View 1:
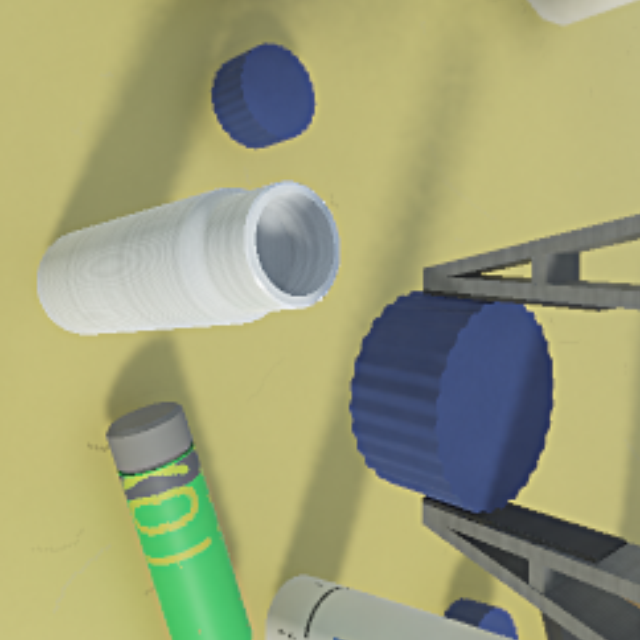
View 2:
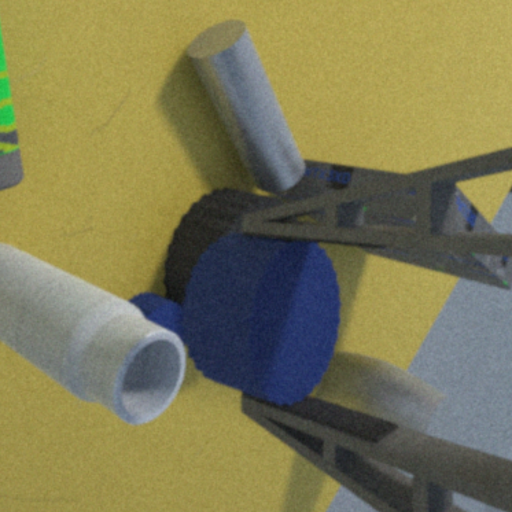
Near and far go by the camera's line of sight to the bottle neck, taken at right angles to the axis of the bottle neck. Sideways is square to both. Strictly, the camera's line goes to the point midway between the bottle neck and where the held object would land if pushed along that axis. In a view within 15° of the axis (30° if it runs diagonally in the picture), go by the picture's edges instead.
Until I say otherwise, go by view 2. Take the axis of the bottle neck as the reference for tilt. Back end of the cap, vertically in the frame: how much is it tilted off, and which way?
7°, up
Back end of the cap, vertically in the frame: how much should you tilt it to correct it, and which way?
7°, down
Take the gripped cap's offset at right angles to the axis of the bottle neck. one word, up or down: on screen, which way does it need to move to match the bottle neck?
down
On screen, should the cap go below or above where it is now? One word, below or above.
below
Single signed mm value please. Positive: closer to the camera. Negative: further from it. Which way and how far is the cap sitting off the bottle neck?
11
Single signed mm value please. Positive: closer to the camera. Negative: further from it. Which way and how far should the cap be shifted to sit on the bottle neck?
-11
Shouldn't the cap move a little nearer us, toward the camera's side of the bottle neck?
No
